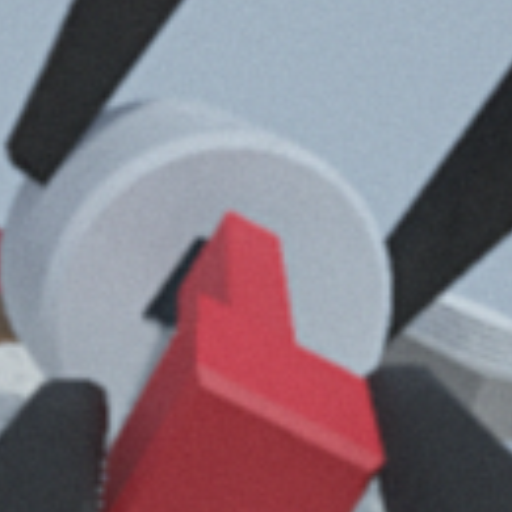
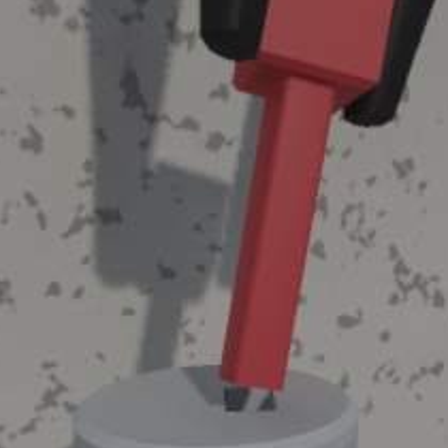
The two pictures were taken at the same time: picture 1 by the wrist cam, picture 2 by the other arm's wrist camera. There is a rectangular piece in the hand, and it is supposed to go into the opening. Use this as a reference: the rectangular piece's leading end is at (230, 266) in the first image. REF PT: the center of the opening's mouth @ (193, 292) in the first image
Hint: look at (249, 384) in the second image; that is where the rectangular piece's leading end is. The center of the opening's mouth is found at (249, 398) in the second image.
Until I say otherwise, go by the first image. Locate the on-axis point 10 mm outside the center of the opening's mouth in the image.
(219, 316)

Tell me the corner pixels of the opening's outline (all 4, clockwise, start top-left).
(198, 232), (249, 267), (188, 352), (137, 318)

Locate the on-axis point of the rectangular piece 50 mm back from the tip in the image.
(238, 453)

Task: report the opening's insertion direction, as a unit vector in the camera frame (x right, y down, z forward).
[-0.33, -0.26, 0.91]

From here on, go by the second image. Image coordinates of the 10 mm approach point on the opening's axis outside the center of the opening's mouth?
(248, 334)

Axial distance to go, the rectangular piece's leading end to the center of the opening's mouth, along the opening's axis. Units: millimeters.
3.7 mm

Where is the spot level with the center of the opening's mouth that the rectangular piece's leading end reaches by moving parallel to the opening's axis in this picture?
(249, 409)

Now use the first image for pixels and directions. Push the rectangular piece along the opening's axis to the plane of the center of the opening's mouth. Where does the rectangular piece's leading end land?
(220, 259)

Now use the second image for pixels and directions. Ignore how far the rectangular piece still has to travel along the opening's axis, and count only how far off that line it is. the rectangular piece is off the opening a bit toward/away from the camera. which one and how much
toward, 5.0 mm

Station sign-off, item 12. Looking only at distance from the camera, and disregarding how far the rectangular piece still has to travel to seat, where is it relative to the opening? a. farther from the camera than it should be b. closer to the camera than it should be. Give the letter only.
b

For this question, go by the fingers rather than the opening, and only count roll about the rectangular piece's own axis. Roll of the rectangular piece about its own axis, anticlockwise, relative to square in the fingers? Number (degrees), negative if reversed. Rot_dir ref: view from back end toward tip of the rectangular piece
-31

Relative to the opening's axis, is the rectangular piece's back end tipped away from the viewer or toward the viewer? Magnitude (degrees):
away, 14 deg

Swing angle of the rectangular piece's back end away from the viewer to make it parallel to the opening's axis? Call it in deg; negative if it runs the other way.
-14

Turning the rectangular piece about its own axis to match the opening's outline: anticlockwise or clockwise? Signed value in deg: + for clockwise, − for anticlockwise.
9

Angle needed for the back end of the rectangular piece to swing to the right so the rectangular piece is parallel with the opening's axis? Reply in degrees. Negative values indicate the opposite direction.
-11

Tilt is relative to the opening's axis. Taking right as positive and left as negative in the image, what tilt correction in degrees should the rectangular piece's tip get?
11°
